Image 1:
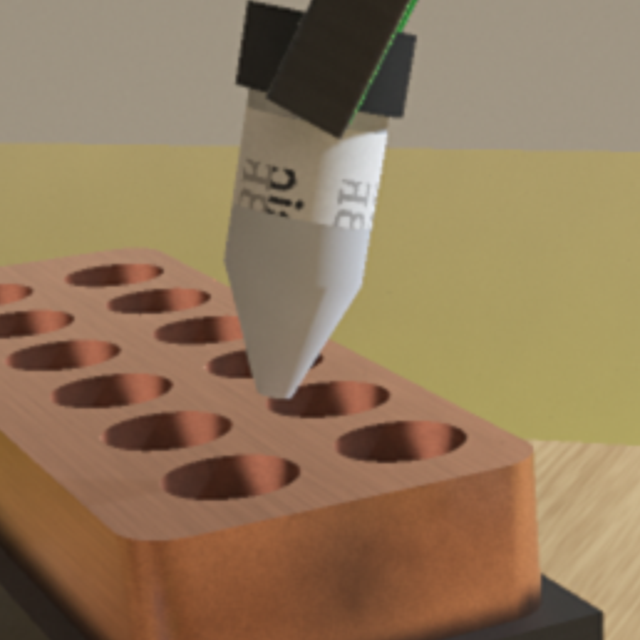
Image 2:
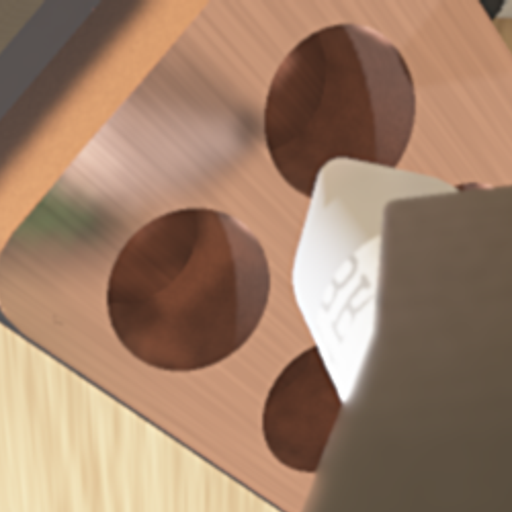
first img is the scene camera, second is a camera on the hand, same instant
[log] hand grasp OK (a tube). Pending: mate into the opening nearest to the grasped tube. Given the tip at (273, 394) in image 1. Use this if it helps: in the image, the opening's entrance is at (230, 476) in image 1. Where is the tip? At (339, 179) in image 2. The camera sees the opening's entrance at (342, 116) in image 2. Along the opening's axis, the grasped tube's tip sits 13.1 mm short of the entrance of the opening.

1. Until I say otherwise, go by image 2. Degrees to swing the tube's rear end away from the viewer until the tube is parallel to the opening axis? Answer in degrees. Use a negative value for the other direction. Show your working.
Tip at (339, 179)
10 mm back along its center line: (363, 220)
If it were straight, that would be at (380, 203)
The difference has a component of 5.7 px toward the viewer
At about 7.02 px/mm, that's 5.7 / 7.02 = 0.8 mm
Its rear end leans asin(0.8 / 10) = 5° that way, so its tip points away from the viewer
Answer: +5
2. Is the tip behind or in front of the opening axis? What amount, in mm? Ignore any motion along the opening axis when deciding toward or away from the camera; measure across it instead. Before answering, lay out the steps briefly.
Image 2: tip at (339, 179), opening at (342, 116)
Image 1: tip at (273, 394), opening at (230, 476)
Let g be the gap along the axis, d the offset away from image 2's camera, and s the offset downward in image 2
s ≈ 7.1 mm
In image 2 it looks 2.6 mm out along the axis: 0.53 g + 0.85 d - 0.04 s = 2.6
In image 1 it looks 12.6 mm out along the axis: 0.95 g + 0.25 d + 0.19 s = 12.6
Solving: g = 13.1 mm, d = -4.8 mm
Answer: In front, 4.8 mm
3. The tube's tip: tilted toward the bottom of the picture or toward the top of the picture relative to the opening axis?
Up
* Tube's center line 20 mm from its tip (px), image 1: (292, 273)
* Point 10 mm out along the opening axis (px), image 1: (223, 418)
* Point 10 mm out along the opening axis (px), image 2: (380, 135)
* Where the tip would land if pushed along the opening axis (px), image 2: (292, 151)
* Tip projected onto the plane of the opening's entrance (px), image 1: (282, 470)
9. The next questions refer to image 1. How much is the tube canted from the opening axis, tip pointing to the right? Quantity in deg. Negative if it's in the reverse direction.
-15
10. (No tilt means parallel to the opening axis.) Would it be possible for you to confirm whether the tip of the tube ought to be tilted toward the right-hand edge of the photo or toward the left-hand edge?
It ought to be tilted toward the right-hand edge.
